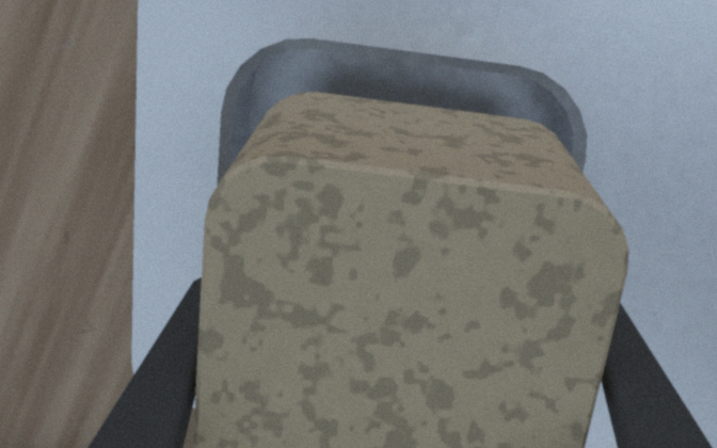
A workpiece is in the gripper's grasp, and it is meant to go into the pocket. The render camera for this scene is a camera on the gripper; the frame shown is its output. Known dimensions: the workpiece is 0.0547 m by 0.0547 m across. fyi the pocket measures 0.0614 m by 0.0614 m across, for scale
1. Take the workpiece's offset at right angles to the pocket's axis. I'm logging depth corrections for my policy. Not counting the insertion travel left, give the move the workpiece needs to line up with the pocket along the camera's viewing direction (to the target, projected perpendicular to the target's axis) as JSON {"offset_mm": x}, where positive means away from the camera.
{"offset_mm": -2.7}
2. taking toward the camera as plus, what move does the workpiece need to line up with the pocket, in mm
+2.7 mm
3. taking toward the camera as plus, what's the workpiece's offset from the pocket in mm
-2.7 mm
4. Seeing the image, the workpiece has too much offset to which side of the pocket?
The right
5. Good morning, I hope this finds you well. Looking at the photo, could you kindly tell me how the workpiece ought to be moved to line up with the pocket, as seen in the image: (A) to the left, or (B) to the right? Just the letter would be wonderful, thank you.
A
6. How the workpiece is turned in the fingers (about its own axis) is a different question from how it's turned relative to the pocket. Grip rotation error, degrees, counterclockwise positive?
-7°
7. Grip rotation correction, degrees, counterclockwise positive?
+7°
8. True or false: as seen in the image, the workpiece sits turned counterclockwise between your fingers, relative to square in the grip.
False
